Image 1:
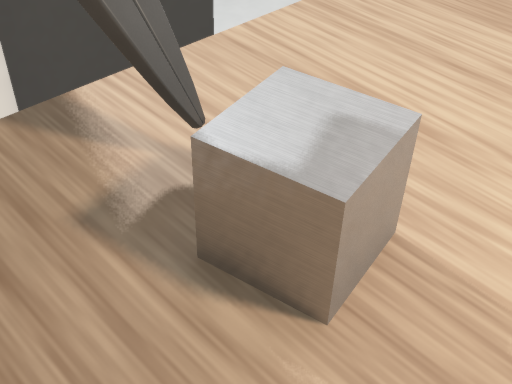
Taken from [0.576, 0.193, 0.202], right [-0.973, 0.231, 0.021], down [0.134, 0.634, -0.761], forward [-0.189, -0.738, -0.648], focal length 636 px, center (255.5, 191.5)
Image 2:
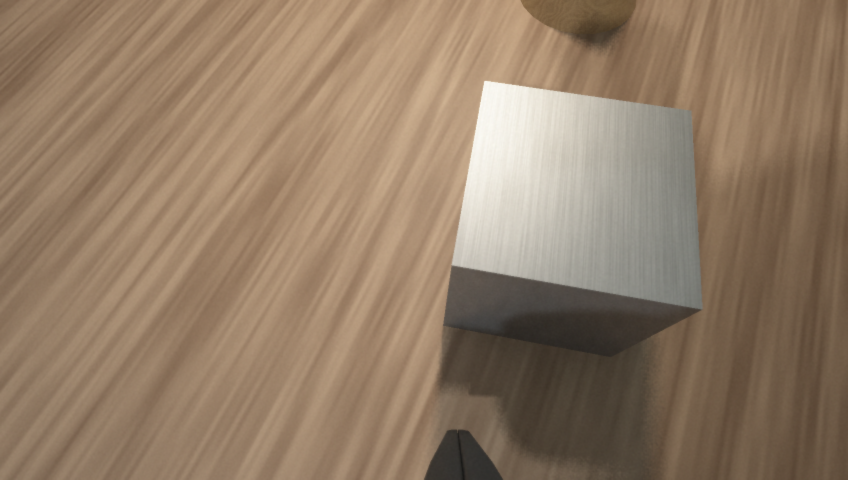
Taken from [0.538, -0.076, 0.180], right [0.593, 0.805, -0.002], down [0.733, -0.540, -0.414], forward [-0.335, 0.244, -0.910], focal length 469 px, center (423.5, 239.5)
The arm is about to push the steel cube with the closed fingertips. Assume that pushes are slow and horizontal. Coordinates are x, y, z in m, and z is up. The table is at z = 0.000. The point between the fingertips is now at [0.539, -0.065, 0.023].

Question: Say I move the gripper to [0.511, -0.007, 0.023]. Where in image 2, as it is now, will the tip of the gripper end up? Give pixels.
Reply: [535, 263]

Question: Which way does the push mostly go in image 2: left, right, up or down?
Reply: up

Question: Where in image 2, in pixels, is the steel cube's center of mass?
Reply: [552, 230]

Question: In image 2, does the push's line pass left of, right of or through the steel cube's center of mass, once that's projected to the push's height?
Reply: Through it

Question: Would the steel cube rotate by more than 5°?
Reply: No.
